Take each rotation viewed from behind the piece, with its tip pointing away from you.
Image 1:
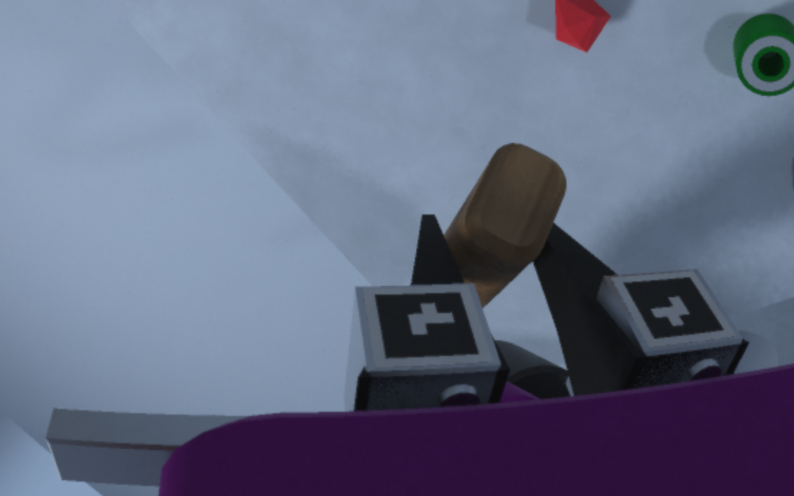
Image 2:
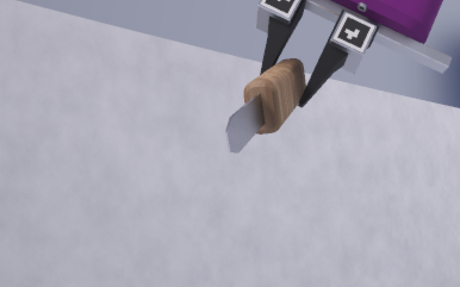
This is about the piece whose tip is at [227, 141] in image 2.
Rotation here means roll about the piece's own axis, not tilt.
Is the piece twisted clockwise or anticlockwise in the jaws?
Clockwise
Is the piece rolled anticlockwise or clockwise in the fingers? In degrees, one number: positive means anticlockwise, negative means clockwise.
-31
